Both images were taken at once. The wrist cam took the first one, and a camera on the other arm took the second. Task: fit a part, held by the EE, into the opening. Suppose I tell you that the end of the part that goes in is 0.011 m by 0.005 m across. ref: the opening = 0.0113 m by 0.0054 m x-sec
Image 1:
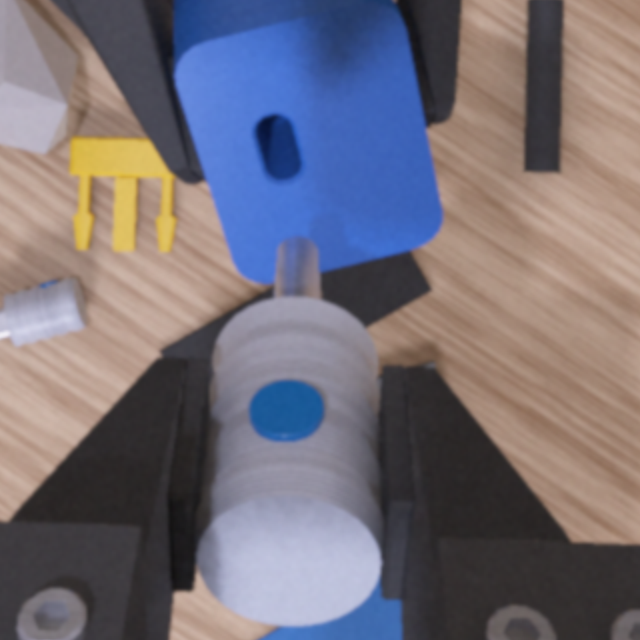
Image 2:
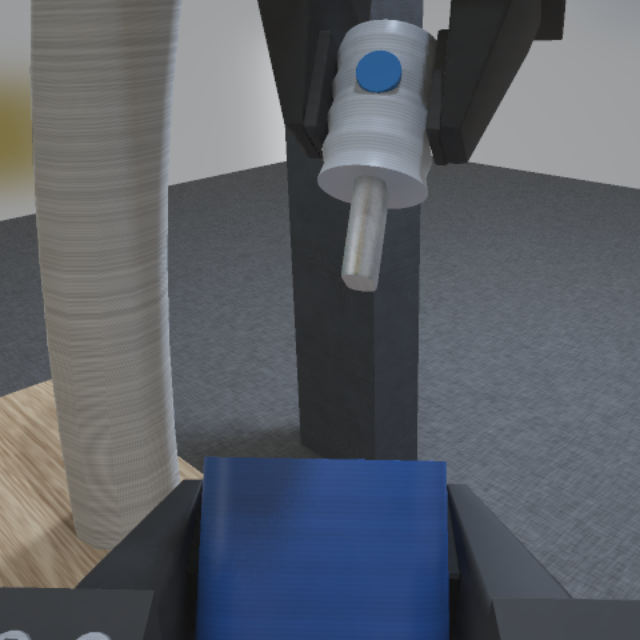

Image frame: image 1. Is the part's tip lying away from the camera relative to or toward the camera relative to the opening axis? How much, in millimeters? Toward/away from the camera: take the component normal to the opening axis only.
0.0 mm

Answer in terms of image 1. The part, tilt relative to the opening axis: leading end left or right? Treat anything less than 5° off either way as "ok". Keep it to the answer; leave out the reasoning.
Right

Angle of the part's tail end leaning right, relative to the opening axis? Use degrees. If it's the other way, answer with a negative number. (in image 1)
-7

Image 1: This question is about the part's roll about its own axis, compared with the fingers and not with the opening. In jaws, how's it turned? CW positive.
-4°

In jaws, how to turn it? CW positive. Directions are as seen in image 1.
+4°

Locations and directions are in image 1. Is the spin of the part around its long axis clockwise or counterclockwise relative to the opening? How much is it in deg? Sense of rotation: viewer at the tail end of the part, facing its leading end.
10° clockwise

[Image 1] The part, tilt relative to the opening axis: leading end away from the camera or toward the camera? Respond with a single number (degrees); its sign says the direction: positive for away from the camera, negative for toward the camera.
0

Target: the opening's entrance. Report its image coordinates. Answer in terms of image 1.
(279, 149)

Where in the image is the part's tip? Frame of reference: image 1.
(298, 270)

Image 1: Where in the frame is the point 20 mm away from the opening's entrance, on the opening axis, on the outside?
(292, 233)

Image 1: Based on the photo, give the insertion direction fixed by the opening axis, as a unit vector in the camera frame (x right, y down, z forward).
[-0.10, -0.47, 0.88]

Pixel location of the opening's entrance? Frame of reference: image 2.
(357, 460)

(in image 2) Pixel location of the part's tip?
(359, 283)

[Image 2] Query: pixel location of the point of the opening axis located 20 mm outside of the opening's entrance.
(358, 329)

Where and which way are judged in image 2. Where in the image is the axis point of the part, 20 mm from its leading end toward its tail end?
(375, 165)

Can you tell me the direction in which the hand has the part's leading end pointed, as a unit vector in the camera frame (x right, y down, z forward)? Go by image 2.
[-0.14, 0.97, -0.21]

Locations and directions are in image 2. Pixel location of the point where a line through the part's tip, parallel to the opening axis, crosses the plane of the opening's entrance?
(357, 460)

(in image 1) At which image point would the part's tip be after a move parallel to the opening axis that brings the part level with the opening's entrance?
(279, 149)
